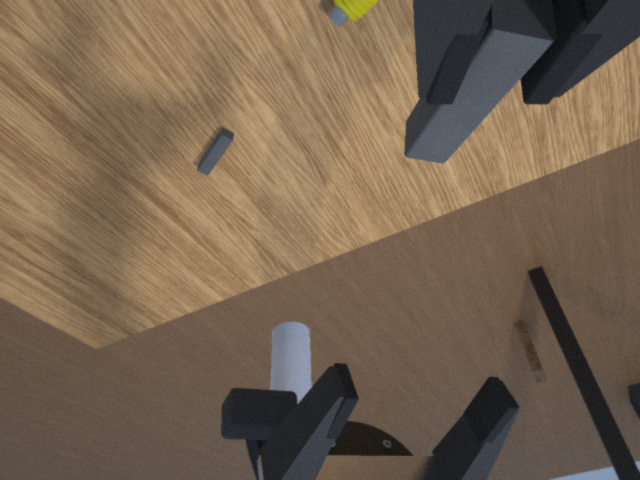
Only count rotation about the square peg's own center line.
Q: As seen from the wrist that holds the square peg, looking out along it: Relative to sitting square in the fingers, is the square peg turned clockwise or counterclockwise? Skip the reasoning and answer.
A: Clockwise

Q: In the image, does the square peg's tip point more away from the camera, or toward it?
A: Away

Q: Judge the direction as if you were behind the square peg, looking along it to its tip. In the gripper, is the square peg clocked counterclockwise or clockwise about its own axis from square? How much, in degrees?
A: Clockwise, 6°
